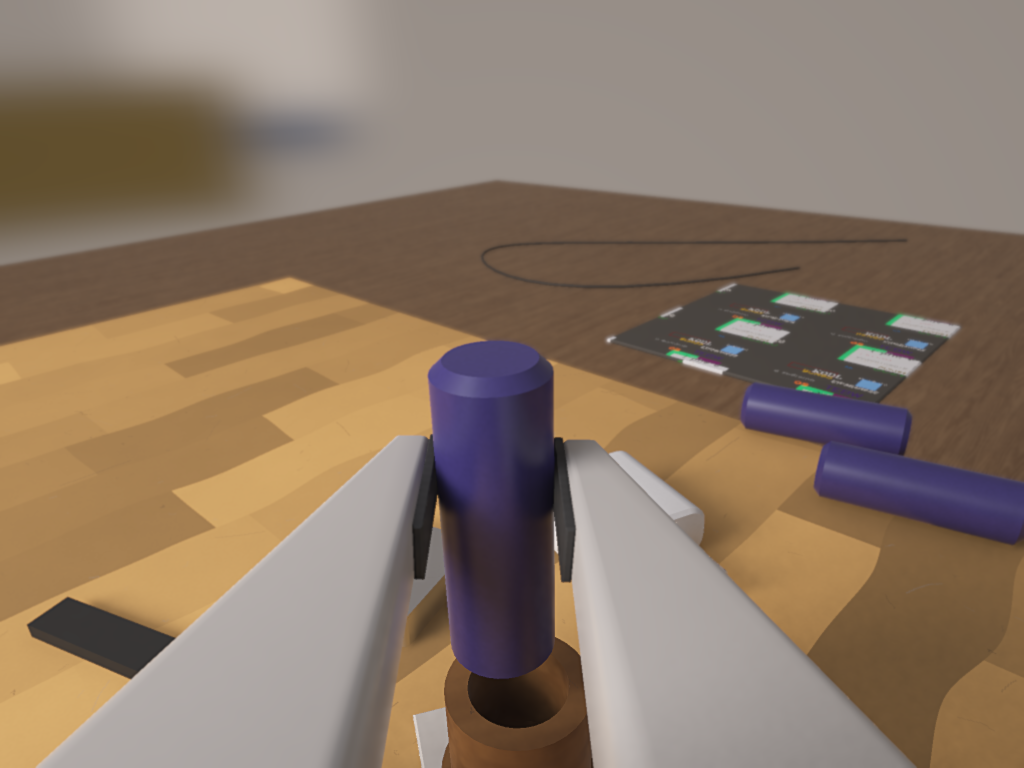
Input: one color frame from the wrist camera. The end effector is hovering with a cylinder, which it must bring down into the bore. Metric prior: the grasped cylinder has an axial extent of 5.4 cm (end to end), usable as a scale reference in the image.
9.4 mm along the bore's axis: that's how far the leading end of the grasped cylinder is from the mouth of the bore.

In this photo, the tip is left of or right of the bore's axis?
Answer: left
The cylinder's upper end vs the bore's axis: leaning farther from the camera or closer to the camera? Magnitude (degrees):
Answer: 0°
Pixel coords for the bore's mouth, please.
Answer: (518, 684)
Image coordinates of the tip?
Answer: (503, 645)
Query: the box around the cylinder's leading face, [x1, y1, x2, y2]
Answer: [463, 617, 543, 677]
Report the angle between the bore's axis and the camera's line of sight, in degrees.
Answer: 42
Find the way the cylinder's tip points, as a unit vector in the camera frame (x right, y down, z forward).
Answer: [0.03, 0.91, 0.41]
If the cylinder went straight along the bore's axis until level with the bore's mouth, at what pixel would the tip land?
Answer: (505, 685)
